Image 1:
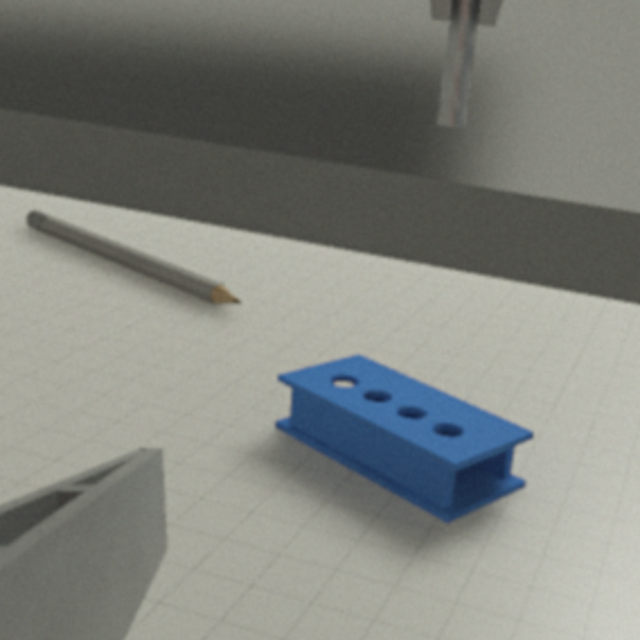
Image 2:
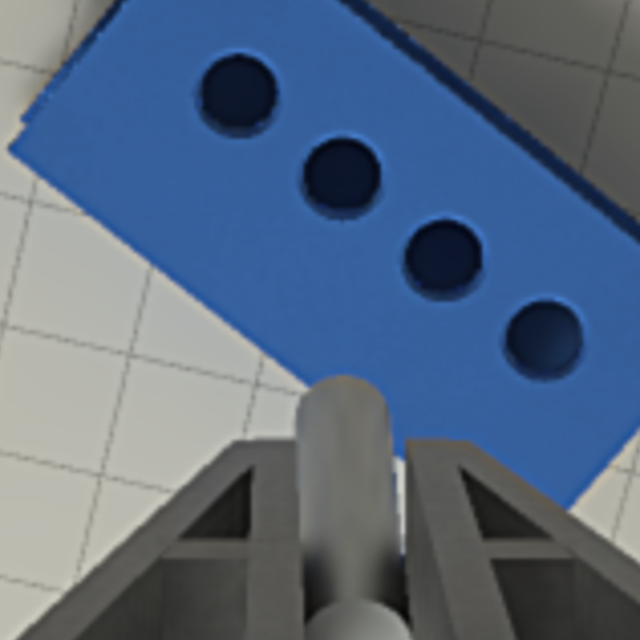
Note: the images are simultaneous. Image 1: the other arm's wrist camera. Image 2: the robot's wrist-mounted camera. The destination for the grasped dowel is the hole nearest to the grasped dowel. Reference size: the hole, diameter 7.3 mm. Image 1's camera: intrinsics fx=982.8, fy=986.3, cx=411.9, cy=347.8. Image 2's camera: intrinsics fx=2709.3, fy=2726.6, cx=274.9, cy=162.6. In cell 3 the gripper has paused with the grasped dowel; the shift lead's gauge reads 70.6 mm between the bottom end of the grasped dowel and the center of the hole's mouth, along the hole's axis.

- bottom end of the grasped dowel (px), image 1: (451,125)
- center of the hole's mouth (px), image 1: (411,412)
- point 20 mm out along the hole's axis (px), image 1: (419,336)
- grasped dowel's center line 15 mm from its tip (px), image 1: (459,56)
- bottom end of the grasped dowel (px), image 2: (342,420)
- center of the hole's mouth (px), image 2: (342,176)
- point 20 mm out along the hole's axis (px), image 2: (348,231)
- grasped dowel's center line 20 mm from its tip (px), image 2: (349,550)
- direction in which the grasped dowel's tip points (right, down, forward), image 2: [0.00, -0.29, 0.96]
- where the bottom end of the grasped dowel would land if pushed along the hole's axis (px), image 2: (323,175)
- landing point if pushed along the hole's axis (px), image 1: (417,413)

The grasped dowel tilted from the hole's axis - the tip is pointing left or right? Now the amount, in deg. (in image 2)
0 degrees

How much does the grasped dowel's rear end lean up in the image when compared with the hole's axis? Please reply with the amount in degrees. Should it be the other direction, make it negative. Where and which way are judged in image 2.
-4

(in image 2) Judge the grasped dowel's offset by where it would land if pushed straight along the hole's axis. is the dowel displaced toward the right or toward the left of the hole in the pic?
toward the left

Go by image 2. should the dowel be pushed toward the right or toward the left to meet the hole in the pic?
toward the right
